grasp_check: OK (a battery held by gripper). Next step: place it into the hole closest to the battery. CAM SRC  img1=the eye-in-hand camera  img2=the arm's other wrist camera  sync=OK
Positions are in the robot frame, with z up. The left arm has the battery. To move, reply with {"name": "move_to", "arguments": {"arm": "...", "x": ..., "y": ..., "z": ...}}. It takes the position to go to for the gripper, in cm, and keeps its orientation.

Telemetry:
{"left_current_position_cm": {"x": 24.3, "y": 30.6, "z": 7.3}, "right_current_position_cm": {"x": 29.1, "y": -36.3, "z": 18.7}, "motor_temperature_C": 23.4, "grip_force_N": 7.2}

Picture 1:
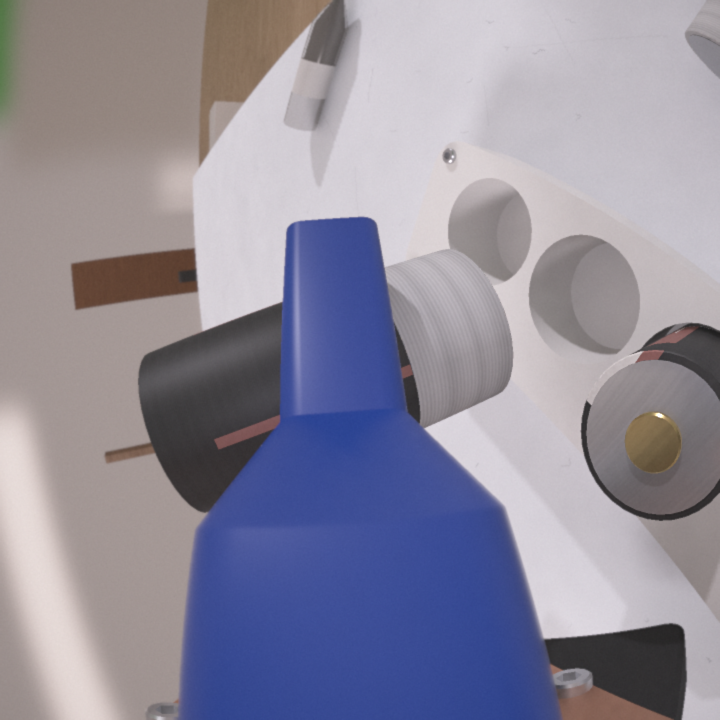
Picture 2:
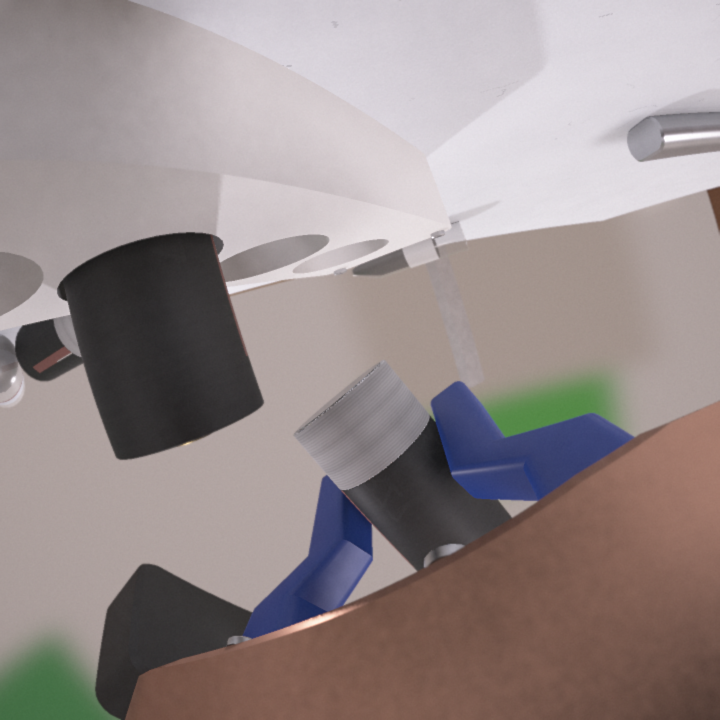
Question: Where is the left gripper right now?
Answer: {"x": 24.3, "y": 30.6, "z": 7.3}
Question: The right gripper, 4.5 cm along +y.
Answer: {"name": "move_to", "arguments": {"arm": "right", "x": 29.1, "y": -31.8, "z": 18.7}}
